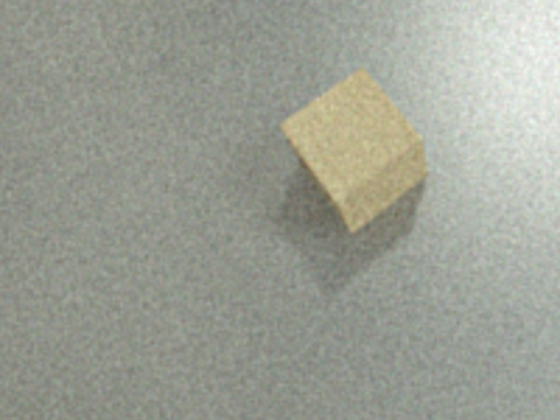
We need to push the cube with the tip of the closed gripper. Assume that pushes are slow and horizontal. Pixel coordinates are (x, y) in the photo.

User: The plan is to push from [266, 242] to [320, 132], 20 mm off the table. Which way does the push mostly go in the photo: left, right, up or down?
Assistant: up

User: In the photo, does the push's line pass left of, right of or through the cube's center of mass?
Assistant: Left of it

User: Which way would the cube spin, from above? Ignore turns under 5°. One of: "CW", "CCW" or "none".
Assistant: CW
